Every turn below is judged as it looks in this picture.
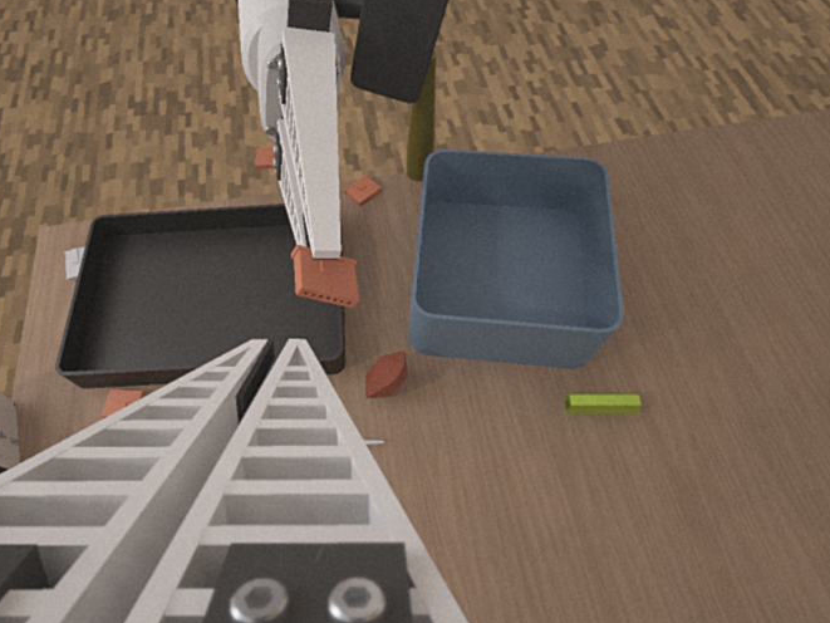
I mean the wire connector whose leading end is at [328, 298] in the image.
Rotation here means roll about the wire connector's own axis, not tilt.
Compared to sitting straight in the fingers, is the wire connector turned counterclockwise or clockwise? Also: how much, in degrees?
18.2° clockwise
